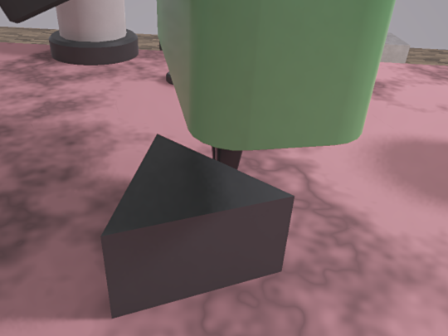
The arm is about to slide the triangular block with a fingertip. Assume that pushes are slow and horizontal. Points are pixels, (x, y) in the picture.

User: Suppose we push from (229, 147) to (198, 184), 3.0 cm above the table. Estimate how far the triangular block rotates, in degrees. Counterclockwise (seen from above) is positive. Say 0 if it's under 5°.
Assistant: 0
